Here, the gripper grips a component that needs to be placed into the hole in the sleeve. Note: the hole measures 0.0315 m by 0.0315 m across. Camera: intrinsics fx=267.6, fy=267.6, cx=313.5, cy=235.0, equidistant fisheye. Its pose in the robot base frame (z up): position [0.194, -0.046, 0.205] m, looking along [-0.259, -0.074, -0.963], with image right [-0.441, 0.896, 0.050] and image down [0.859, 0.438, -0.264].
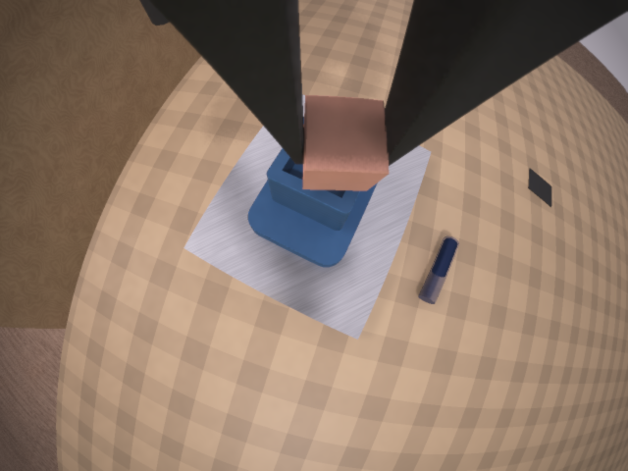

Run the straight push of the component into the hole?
Not yet. Swing the component's tail end 2.9° left and 13.6° farther from the camera, pivoting on its leading end. Turn it 26.6° clockwise, as seen from its tail end. Shift the component 4.3 mm left and 4.7 mm farther from the camera. Then slide it straight in.
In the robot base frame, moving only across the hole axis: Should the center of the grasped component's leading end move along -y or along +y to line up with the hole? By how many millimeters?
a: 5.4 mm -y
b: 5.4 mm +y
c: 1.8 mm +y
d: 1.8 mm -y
a
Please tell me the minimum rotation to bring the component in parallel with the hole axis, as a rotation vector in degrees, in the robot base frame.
[6, -12, 0]
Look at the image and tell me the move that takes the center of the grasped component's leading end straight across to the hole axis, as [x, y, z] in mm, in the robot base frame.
[-3.4, -5.4, 0.0]
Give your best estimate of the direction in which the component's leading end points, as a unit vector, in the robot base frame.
[-0.21, -0.11, -0.97]
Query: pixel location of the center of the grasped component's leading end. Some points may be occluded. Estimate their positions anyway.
(334, 159)
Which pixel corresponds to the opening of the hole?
(325, 158)
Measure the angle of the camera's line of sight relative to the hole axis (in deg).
32.3
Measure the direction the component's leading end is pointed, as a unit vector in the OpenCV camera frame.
[-0.05, 0.02, 1.00]
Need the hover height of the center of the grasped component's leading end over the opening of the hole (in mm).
7.8
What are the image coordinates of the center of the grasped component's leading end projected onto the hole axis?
(327, 149)
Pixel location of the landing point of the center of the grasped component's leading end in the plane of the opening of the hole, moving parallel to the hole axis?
(332, 168)
